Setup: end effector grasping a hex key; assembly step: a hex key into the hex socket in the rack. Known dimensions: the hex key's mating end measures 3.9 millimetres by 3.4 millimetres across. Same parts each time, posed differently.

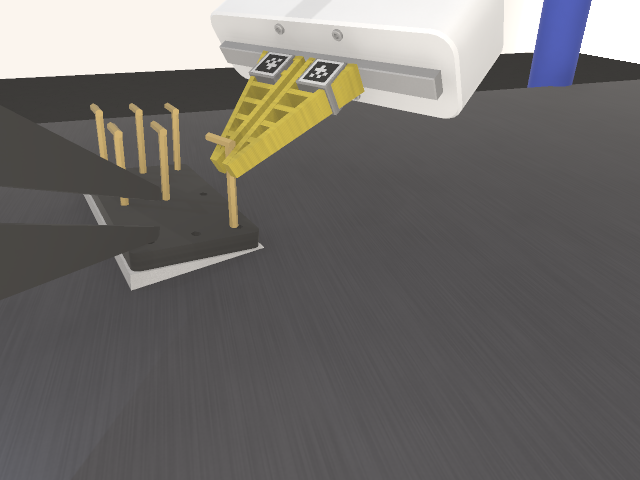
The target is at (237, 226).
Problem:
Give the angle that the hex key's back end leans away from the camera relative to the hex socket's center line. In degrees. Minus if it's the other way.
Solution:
-2

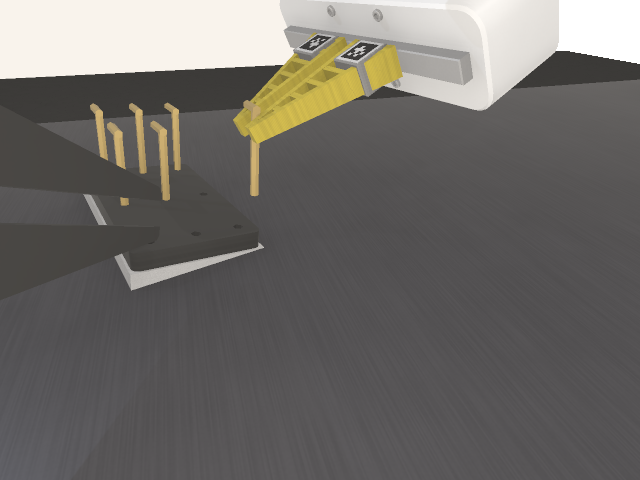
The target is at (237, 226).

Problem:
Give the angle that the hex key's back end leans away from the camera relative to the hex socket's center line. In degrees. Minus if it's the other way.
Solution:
+2

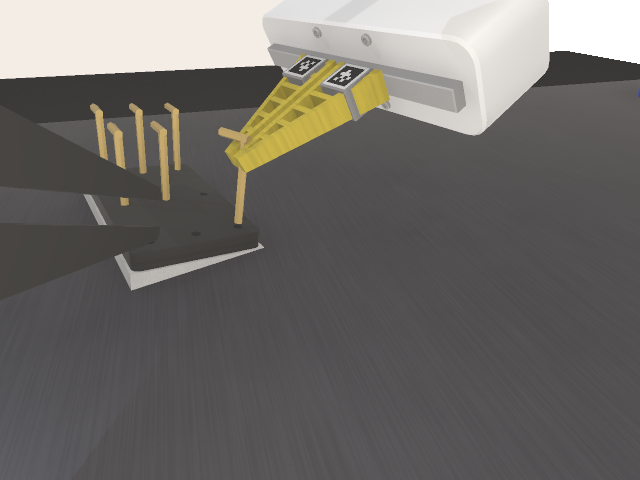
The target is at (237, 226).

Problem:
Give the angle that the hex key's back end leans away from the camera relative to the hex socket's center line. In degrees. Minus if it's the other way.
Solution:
+1

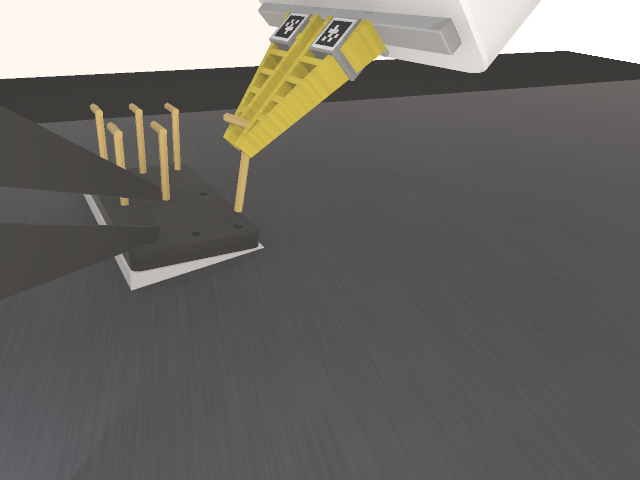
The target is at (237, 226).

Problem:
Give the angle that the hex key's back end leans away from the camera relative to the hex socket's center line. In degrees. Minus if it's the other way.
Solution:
+1

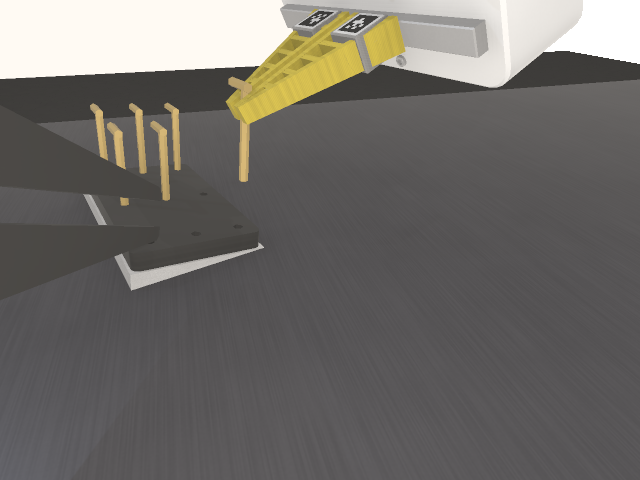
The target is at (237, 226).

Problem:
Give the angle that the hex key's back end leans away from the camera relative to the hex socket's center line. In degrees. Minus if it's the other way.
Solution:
0

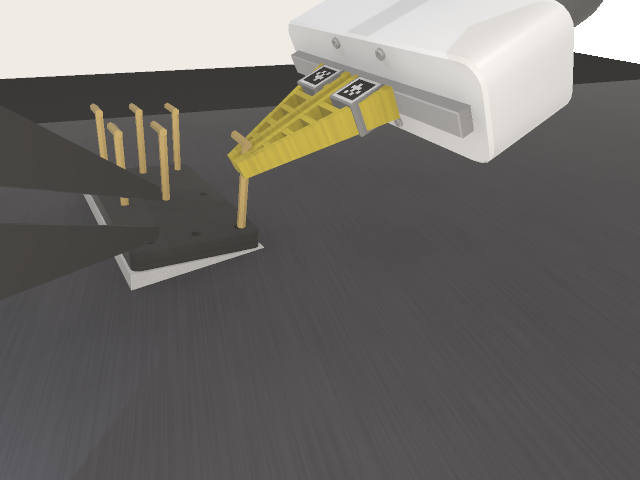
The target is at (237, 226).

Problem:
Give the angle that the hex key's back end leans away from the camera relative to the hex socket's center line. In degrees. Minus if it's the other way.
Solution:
-1

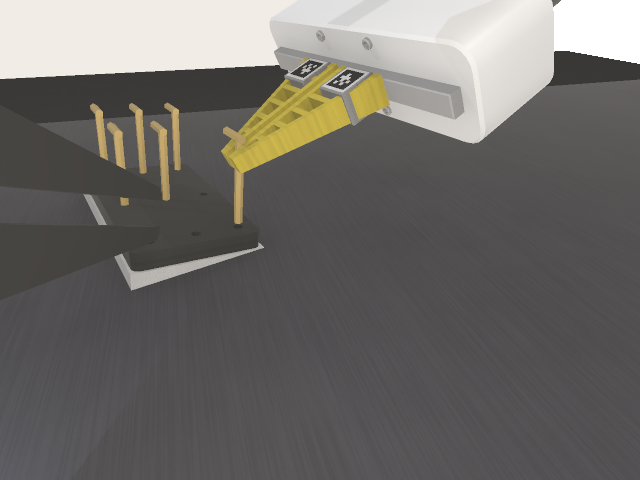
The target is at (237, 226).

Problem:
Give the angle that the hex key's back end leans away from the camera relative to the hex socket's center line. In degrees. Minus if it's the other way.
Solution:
0

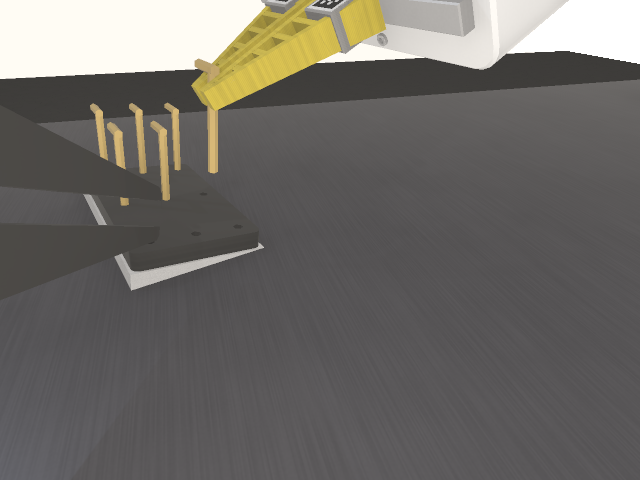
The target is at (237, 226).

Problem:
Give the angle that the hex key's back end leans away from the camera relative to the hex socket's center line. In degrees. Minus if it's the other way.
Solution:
-1
